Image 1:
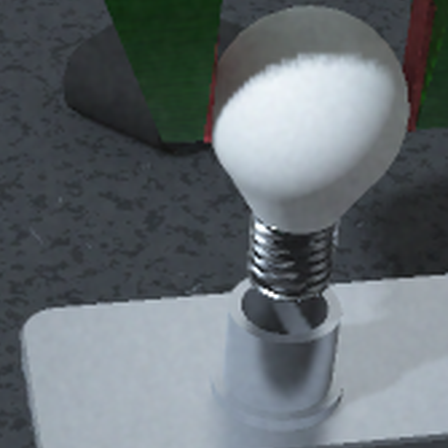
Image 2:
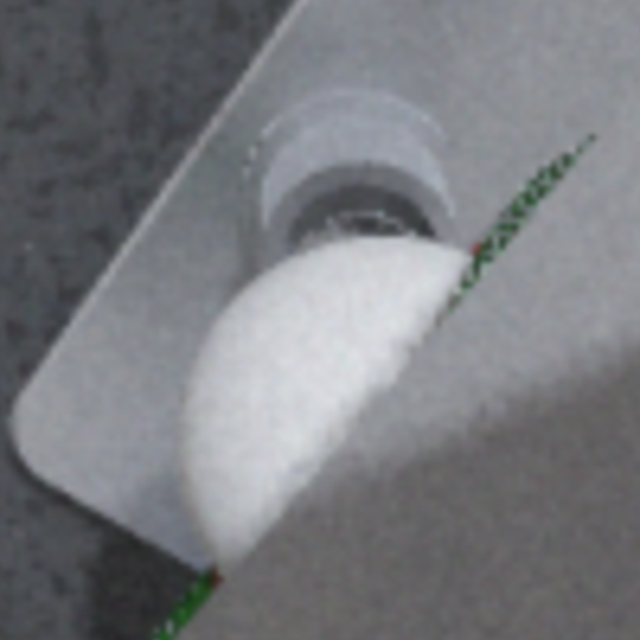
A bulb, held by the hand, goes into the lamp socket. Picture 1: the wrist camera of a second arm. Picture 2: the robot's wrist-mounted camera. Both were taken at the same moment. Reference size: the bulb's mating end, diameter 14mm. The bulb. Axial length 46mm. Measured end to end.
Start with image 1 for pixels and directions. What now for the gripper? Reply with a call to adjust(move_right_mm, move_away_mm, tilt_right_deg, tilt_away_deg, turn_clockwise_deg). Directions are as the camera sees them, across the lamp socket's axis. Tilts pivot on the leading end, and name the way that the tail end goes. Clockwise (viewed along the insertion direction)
adjust(-0.1, 0.1, 0, 0, 0)
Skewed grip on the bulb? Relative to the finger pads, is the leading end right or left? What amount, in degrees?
0°
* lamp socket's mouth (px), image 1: [284, 306]
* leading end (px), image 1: [288, 277]
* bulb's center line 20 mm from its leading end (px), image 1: [299, 174]
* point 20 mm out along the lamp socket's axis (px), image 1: [295, 206]
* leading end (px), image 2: [362, 283]
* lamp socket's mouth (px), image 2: [360, 257]
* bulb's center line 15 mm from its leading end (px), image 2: [371, 351]
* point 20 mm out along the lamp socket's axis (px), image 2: [372, 345]
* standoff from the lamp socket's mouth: 0.61 cm
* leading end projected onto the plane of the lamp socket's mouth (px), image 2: [359, 258]
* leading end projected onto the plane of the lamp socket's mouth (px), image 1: [285, 306]
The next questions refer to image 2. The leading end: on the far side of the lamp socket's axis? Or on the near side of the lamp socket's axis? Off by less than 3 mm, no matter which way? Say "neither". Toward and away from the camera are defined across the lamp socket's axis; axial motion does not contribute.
neither
